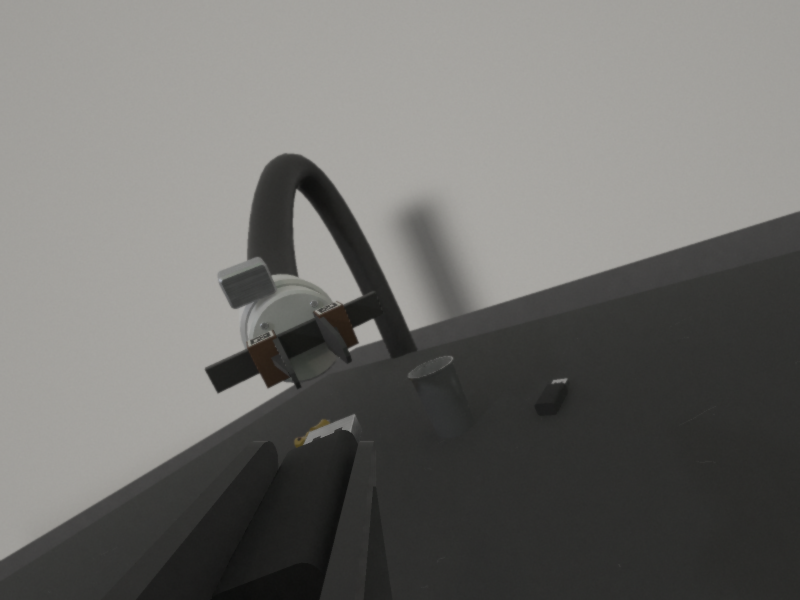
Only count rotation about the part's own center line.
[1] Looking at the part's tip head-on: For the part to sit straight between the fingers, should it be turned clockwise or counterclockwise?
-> Counterclockwise
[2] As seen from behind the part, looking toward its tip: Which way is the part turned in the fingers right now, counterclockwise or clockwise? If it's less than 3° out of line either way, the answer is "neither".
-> Counterclockwise
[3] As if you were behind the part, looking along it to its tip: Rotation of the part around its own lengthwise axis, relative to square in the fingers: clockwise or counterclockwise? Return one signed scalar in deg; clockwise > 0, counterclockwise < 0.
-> -23
